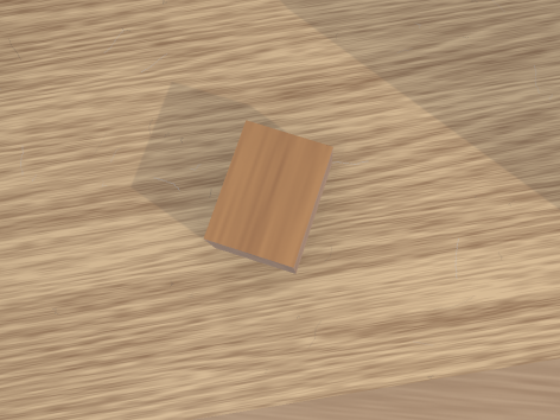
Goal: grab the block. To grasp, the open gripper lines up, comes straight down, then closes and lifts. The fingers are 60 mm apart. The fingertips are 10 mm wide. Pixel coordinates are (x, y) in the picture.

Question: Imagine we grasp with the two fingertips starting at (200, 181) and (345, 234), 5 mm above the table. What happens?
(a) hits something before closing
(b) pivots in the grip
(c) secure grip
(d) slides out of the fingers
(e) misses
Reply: c
